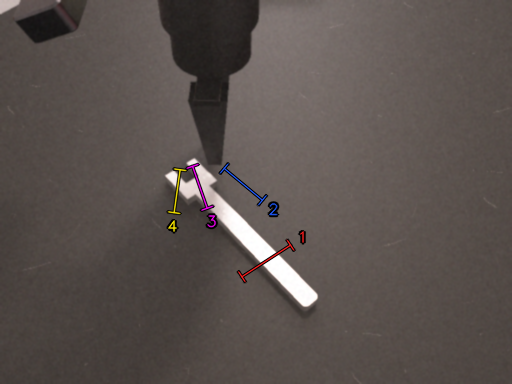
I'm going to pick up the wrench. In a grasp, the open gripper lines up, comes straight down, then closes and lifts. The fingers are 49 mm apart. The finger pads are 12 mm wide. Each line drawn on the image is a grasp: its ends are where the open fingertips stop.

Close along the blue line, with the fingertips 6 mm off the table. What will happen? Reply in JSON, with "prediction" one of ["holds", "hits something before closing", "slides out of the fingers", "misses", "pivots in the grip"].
{"prediction": "misses"}
